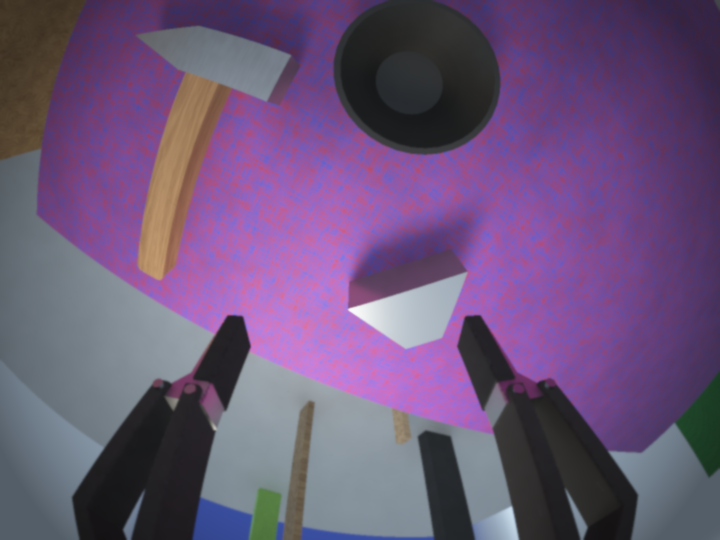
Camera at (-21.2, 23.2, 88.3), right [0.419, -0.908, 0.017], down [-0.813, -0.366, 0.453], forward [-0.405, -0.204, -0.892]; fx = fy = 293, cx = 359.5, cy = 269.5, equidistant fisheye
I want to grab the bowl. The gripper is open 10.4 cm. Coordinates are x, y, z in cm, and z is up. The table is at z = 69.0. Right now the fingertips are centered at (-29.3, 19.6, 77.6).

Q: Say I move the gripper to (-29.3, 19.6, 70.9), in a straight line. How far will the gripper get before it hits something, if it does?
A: About 5.0 cm

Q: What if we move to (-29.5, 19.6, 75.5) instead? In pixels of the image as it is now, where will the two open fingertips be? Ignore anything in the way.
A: (258, 311) and (446, 311)

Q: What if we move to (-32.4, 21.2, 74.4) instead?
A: (229, 325) and (393, 328)
